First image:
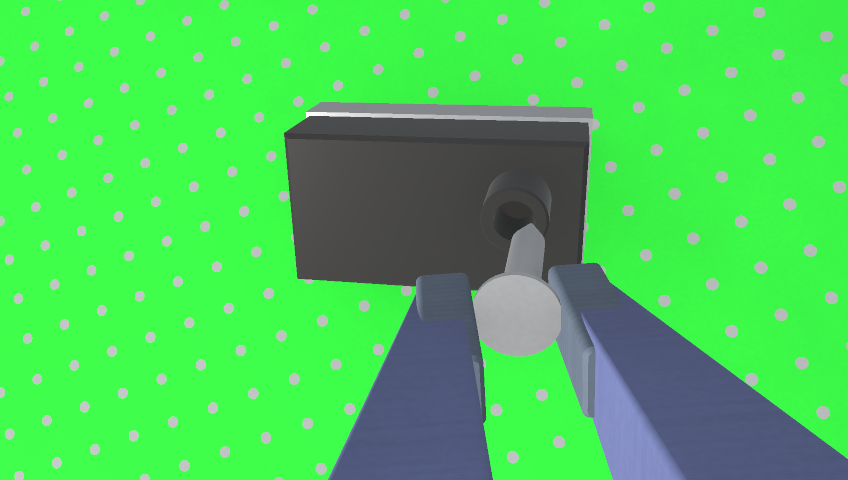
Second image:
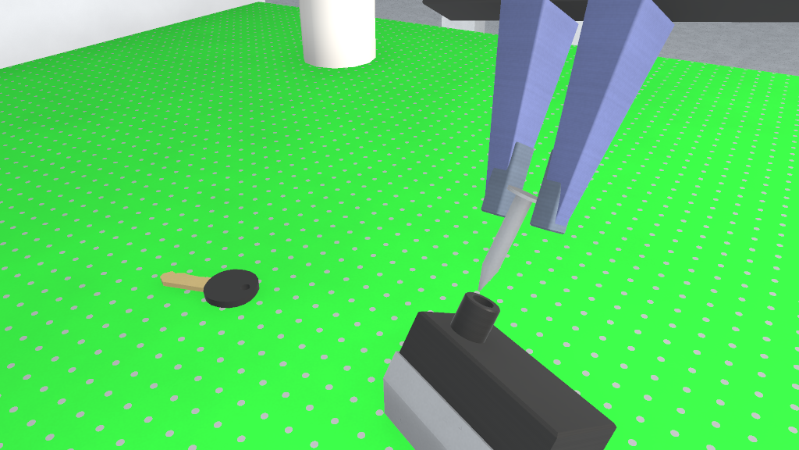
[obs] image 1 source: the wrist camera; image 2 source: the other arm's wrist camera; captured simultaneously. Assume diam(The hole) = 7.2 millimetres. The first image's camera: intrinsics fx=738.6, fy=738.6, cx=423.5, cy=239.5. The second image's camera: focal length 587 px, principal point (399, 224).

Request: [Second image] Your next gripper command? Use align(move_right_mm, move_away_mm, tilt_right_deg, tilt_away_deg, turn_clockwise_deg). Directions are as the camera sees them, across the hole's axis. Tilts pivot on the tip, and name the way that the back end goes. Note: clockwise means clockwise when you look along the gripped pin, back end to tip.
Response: align(2.5, -1.6, 0, 0, 0)
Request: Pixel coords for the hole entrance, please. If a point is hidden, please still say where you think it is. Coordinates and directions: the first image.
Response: (513, 221)
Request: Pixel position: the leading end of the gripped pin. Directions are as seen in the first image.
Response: (531, 225)
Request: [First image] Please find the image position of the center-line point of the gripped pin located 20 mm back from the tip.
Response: (522, 275)
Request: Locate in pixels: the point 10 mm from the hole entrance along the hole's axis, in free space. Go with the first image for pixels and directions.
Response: (508, 243)
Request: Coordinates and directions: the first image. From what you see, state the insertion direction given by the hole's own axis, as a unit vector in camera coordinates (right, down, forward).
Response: [0.19, -0.37, 0.91]
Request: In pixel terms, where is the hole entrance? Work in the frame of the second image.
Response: (483, 301)
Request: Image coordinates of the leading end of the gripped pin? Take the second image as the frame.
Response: (479, 290)
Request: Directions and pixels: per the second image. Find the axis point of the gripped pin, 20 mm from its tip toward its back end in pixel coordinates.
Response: (508, 231)
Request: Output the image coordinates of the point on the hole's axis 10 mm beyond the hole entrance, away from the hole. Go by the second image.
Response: (497, 272)
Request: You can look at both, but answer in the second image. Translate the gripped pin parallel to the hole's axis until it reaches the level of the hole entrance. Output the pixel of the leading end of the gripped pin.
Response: (476, 296)
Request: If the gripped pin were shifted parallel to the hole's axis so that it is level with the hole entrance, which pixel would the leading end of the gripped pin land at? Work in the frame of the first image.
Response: (531, 220)
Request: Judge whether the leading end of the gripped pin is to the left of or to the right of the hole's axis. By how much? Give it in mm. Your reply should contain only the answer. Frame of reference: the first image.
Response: 2.9 mm right
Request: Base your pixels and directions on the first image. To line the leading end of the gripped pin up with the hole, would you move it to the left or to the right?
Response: left
